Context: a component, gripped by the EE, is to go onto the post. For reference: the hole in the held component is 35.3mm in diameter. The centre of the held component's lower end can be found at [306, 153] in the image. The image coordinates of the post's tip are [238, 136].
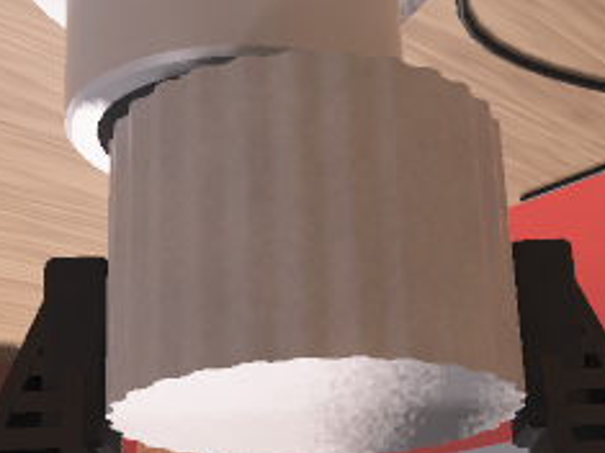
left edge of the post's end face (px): [74, 142]
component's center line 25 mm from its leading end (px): [316, 388]
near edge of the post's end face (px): [230, 56]
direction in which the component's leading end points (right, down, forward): [-0.05, -0.95, 0.30]
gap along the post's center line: 2 mm
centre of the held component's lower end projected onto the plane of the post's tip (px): [306, 135]

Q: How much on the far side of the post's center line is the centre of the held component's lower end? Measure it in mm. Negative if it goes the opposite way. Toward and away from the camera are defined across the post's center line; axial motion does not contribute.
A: 0

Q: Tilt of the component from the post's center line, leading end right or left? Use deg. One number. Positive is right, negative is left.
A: +1

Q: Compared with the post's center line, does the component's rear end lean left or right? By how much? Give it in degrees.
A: left, 1°

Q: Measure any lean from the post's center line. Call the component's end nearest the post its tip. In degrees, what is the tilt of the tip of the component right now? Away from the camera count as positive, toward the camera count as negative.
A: +2°

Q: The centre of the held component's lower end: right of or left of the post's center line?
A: right
